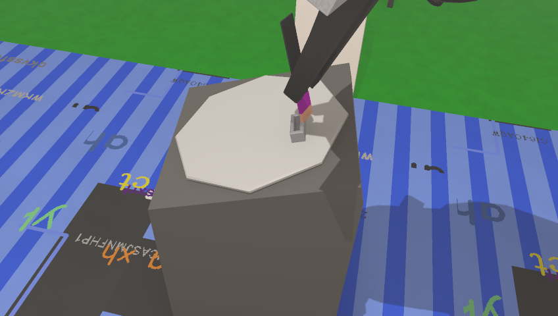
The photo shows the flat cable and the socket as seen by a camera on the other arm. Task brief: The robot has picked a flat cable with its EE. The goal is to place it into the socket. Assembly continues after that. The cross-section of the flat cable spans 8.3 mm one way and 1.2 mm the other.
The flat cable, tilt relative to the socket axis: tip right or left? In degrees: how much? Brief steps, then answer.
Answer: Tip at (307,117)
30 mm back along its center line: (292,48)
If it were straight, that would be at (292,53)
The difference has a component of 1.6 px right
At about 2.72 px/mm, that's 1.6 / 2.72 = 0.6 mm
Its back end leans asin(0.6 / 30) = 1° that way, so its tip points left
Answer: Left, 1°

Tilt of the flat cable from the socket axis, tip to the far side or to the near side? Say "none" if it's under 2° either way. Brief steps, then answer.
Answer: If it were straight, the flat cable would be seen about 52° from end-on
It's seen about 60° from end-on
Its back end leans 60 - 52 = 8° to the far side, so its tip points to the near side
Answer: Near side

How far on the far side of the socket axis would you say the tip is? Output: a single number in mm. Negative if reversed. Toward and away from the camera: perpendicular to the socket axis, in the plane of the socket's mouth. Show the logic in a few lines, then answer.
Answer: Tip at (307,117), socket at (296,122)
Gap along the axis ≈ 0.7 mm
Pushed straight in, it lands at (307,118)
Its miss has a component of 1.5 px to the far side
Scale that way ≈ 1.5 px/mm
Offset = 1.5 / 1.5 = 1.0 mm
Answer: 1.0

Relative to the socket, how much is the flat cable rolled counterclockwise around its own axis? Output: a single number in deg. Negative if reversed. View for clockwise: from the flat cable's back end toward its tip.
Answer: -25

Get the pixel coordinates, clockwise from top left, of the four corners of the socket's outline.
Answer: (294,115), (300,114), (299,129), (293,130)

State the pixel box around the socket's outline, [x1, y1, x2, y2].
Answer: [293, 114, 300, 130]

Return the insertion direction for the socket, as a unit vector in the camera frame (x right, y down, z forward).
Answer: [0.22, 0.72, 0.66]

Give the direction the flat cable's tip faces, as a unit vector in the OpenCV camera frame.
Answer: [0.21, 0.80, 0.56]

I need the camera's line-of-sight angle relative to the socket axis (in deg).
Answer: 52°

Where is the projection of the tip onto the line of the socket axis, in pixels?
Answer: (296,121)
